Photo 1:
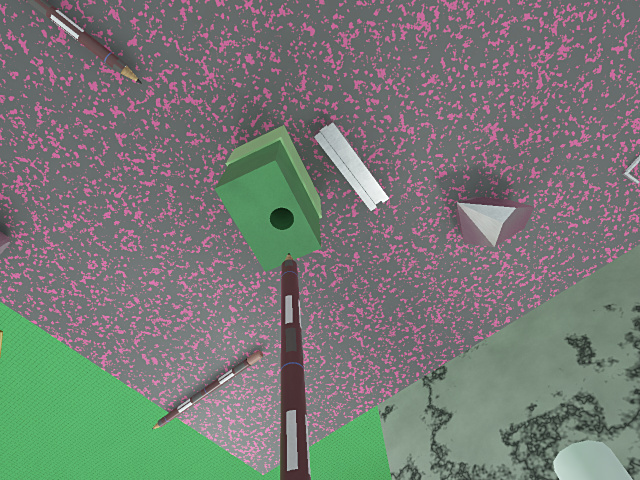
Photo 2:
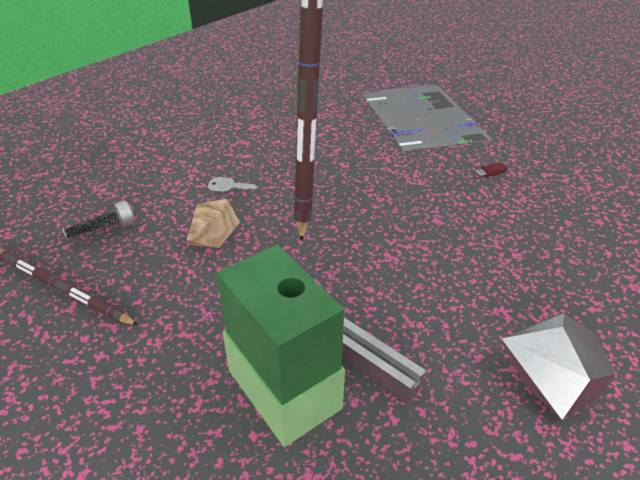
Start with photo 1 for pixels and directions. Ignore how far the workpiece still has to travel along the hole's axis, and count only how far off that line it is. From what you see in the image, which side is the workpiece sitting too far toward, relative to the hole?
The right
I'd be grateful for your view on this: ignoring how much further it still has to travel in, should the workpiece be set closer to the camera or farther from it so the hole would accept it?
closer
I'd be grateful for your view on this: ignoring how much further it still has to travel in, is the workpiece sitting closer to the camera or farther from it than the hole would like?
farther
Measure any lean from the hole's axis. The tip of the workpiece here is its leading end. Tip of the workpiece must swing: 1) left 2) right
2
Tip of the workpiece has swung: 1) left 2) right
1
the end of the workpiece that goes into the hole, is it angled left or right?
left
